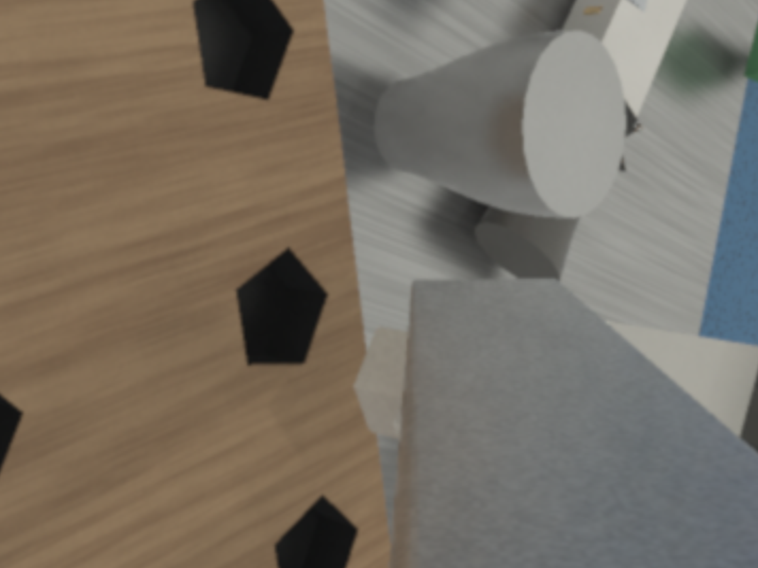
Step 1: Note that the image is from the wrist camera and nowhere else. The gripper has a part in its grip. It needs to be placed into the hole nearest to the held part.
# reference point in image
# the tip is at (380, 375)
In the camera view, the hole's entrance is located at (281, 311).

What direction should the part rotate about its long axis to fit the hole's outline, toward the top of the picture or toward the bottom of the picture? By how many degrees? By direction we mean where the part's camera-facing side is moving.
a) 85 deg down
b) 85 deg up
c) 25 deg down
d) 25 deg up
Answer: d
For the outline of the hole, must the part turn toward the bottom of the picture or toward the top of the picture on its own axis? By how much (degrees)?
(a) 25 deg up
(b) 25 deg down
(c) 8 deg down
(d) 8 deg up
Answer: a
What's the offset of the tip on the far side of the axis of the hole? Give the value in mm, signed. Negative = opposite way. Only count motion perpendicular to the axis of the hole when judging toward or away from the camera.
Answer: +9.2
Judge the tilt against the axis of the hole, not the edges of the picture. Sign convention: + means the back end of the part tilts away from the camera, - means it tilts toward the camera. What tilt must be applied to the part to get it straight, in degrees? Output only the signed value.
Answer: -16
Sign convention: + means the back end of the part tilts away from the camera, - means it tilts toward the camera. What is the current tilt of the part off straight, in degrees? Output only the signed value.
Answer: +16
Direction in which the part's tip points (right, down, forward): [-0.86, -0.13, 0.49]
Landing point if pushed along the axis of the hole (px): (325, 362)
